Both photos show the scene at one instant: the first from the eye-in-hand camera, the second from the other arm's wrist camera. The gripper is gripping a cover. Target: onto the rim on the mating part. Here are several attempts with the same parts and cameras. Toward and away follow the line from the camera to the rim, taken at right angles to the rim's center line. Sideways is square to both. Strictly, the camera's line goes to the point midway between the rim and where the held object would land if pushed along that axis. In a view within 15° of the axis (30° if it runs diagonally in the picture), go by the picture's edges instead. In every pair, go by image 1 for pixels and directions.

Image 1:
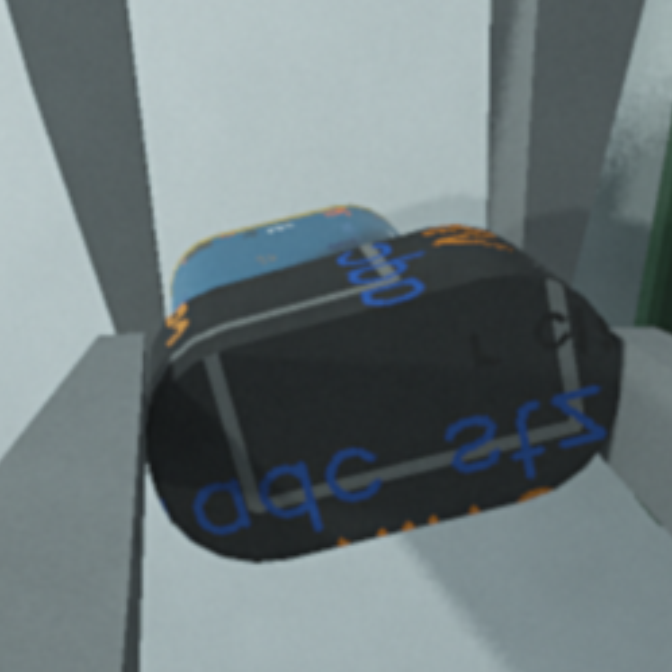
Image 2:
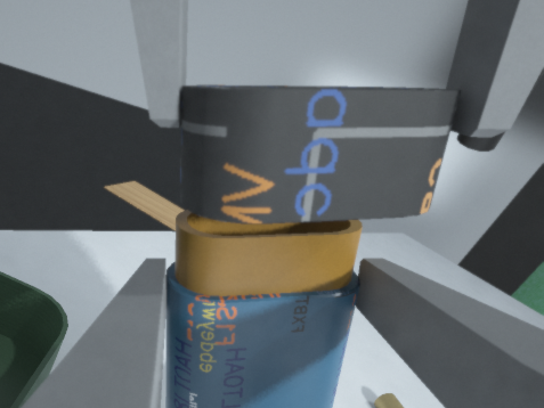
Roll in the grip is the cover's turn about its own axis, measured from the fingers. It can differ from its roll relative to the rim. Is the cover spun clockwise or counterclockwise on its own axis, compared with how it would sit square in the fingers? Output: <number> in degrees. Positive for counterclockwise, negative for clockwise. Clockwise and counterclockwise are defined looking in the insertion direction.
16
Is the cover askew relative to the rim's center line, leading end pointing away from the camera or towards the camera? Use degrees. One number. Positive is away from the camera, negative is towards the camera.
-1
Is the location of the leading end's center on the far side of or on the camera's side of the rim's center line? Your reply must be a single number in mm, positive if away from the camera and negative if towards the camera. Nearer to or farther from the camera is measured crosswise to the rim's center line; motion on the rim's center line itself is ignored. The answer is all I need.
-19.9
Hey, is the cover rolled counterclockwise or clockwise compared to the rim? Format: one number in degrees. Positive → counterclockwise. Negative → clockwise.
2
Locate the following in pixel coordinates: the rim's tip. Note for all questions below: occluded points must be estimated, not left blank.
[356, 437]
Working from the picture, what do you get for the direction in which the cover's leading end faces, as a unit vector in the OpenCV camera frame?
[0.01, -0.33, 0.94]

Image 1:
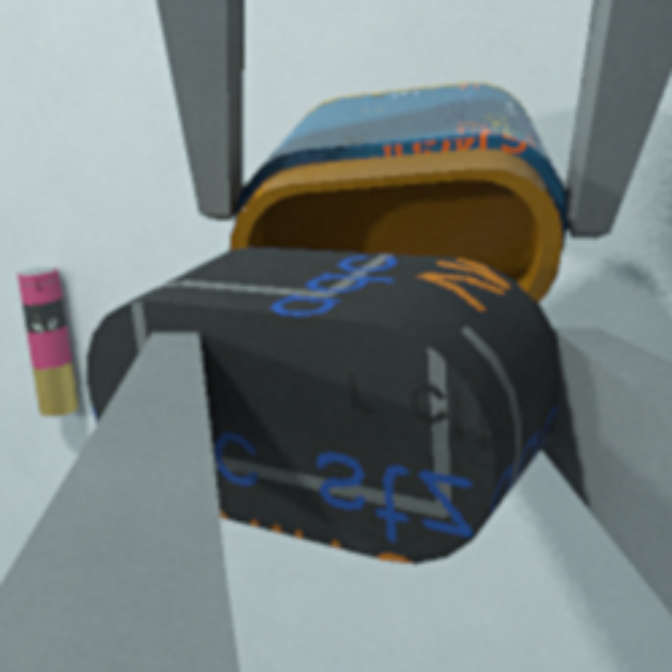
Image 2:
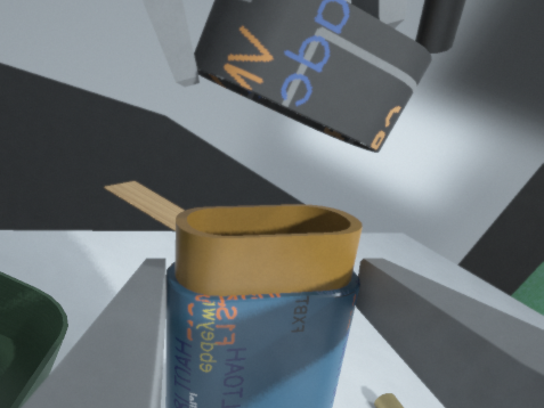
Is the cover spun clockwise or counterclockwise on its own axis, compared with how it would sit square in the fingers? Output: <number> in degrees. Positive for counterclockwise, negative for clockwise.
9
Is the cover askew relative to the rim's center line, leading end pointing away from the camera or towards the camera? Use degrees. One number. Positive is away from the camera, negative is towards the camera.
-7
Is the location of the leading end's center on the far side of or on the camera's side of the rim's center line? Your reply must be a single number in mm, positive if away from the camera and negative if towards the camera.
7.2
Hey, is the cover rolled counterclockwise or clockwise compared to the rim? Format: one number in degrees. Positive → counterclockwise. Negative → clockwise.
0
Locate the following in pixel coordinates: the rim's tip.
[387, 254]
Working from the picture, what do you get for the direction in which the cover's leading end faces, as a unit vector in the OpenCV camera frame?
[0.61, -0.34, 0.72]

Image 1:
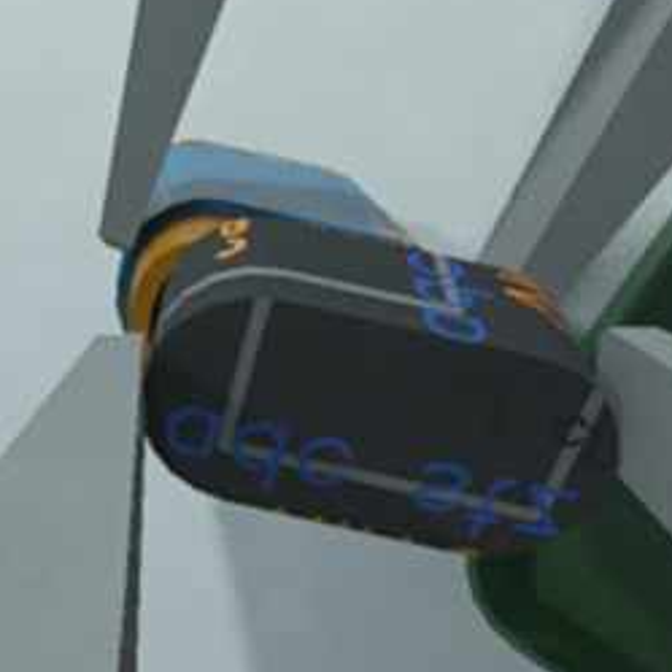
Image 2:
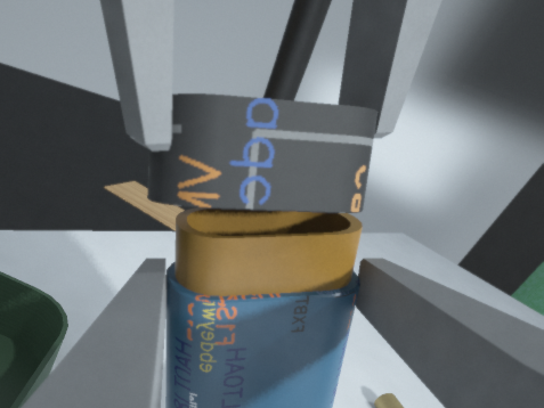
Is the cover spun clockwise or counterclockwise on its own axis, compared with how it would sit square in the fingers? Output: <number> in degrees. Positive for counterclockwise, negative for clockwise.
-12
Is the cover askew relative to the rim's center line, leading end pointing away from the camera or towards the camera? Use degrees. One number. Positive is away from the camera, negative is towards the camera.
-6
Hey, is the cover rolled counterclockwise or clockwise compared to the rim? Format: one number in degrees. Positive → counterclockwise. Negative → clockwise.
1
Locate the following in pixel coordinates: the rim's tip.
[302, 344]
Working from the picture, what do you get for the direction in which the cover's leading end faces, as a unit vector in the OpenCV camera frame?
[0.13, -0.47, 0.87]
